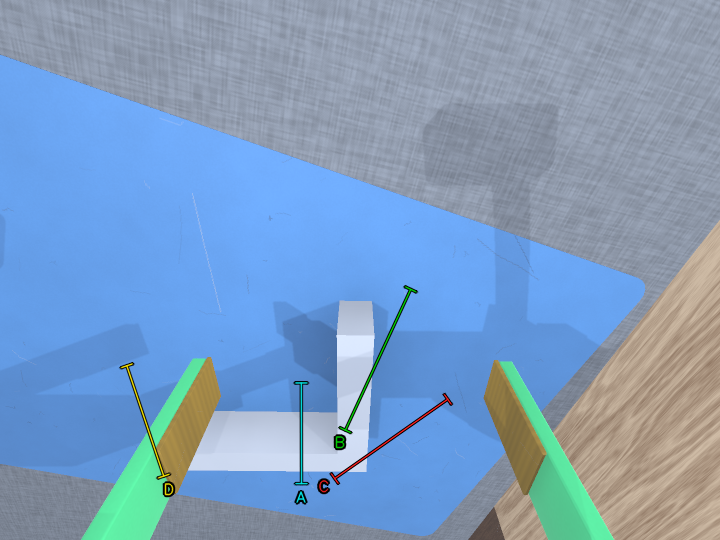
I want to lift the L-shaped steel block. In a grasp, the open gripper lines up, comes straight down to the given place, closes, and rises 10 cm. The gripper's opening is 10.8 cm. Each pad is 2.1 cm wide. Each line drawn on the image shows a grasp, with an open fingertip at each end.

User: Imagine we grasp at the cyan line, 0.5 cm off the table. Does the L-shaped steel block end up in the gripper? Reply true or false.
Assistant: true
